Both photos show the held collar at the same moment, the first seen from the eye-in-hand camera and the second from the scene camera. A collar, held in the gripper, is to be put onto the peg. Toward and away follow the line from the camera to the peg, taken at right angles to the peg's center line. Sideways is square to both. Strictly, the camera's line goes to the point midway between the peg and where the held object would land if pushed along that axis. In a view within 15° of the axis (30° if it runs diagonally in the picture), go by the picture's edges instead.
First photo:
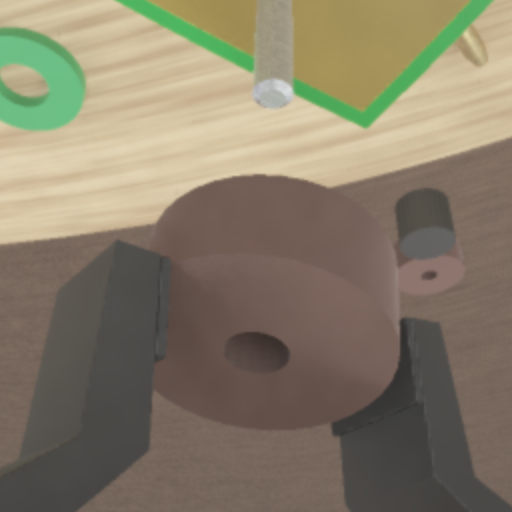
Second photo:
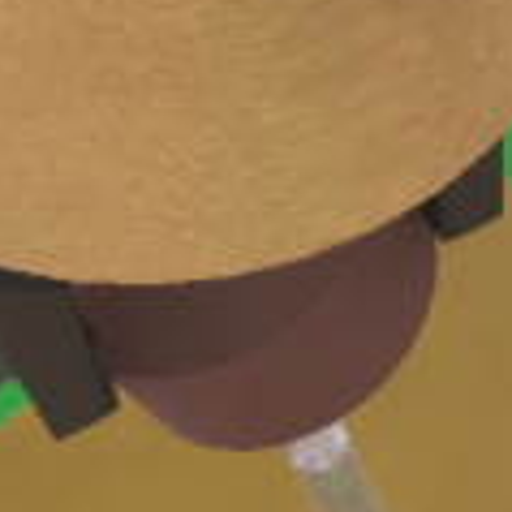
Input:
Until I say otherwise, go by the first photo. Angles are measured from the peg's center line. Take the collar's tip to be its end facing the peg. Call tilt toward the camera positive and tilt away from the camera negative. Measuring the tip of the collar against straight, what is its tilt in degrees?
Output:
-12.4°
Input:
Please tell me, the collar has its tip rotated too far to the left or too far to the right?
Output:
Too far to the right.
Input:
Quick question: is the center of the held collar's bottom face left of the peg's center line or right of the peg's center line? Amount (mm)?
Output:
0 mm
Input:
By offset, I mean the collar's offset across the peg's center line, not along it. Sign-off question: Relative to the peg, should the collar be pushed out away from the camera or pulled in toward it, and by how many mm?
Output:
In toward the camera, 5 mm
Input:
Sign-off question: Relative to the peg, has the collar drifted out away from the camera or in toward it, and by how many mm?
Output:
Out away from the camera, 5 mm
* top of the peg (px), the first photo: [272, 99]
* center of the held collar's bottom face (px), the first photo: [271, 270]
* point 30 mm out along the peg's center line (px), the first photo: [269, 229]
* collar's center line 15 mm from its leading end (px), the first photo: [258, 341]
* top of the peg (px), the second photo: [314, 438]
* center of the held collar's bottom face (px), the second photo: [280, 298]
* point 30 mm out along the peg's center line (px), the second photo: [251, 309]
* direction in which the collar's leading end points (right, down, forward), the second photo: [0.27, 0.43, 0.86]
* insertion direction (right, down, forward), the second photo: [0.04, 0.46, 0.89]
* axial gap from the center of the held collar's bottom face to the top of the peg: 35 mm
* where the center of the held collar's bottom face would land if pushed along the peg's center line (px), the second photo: [350, 447]
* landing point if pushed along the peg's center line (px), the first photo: [274, 117]
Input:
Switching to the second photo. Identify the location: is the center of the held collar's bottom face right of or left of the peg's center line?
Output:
right
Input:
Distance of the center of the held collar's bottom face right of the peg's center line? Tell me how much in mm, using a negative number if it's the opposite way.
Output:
3
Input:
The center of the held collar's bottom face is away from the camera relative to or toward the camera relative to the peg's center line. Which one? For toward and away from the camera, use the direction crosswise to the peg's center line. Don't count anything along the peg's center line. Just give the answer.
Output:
toward
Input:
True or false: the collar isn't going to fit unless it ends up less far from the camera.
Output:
False
